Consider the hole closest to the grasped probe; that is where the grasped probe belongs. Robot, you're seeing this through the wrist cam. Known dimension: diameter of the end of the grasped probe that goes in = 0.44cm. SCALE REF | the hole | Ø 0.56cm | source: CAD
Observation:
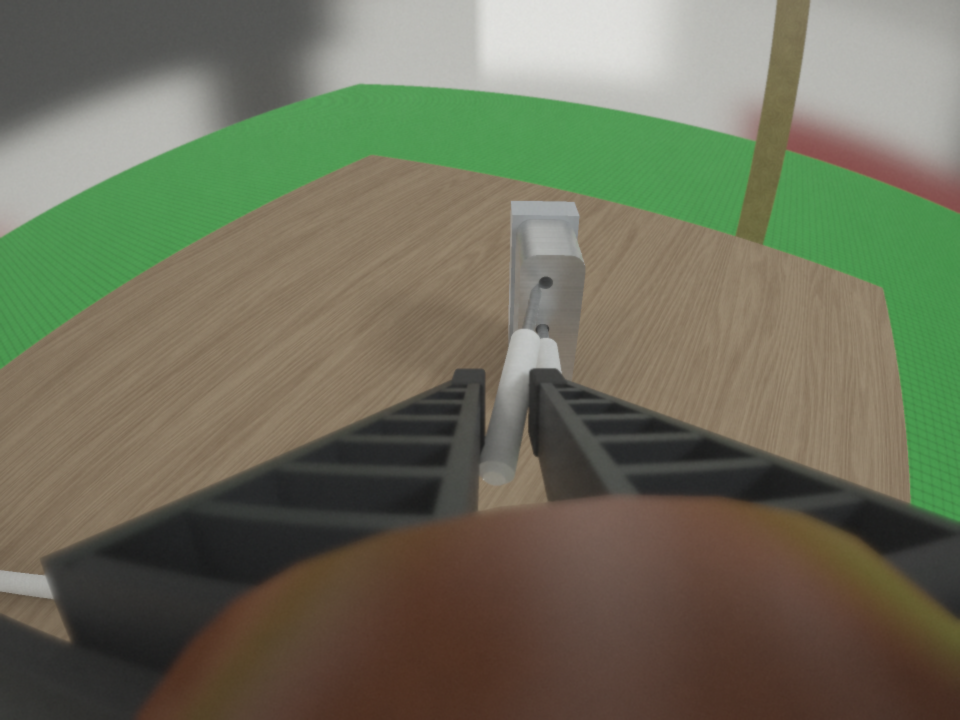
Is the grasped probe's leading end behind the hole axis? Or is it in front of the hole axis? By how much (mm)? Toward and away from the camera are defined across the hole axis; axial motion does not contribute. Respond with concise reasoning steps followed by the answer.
Leading end at (537, 283), hole at (545, 282)
Gap along the axis ≈ 1.7 mm
Pushed straight in, it lands at (537, 281)
Its miss has a component of 2.5 px toward the viewer
Scale that way ≈ 2.22 px/mm
Offset = 2.5 / 2.22 = 1.1 mm
So: 1.1 mm in front
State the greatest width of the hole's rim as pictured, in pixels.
15
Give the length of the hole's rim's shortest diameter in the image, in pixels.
12
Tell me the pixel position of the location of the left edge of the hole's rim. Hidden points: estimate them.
(538, 283)
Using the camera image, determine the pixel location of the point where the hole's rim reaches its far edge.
(546, 288)
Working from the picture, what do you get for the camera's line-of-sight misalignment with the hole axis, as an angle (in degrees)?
32
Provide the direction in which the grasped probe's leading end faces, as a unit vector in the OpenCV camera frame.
[0.21, -0.63, 0.75]
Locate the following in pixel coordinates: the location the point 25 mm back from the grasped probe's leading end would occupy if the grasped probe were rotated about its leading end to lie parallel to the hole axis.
(543, 322)
